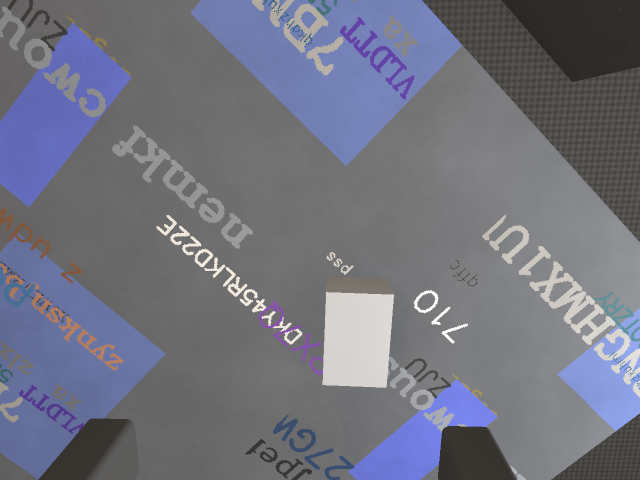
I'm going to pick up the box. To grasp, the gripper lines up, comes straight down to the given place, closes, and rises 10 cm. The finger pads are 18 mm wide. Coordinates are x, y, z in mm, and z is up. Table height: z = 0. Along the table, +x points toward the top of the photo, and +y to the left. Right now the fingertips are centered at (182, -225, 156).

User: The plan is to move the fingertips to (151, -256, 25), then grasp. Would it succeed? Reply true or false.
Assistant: true

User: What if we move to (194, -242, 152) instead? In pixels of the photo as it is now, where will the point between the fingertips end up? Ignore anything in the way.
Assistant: (345, 404)

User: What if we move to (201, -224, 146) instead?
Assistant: (284, 370)

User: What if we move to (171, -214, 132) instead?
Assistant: (260, 426)

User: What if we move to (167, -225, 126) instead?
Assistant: (296, 424)

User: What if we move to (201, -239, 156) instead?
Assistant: (337, 388)
